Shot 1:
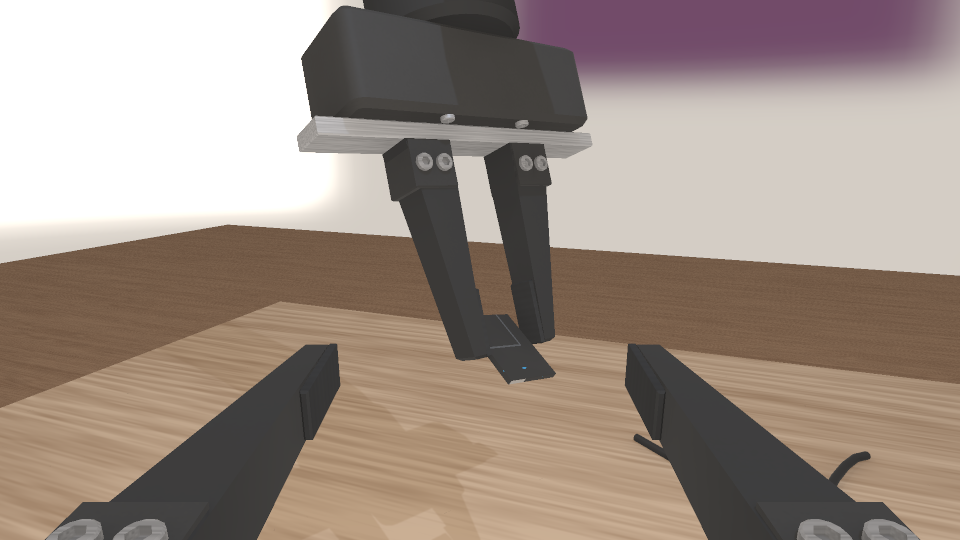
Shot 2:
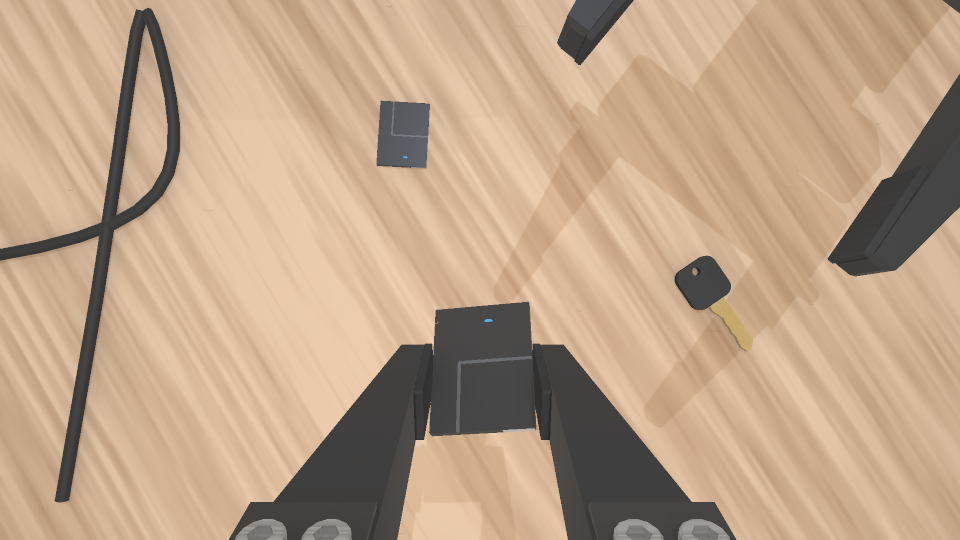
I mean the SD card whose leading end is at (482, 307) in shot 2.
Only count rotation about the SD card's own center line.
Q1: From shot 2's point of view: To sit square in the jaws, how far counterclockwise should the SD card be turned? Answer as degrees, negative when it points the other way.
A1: -10
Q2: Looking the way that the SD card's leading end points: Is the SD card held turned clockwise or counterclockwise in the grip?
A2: Counterclockwise
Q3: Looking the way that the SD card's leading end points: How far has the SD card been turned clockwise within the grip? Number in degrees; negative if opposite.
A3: -10
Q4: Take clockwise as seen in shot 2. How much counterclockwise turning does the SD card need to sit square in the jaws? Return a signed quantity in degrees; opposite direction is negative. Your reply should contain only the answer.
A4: -10
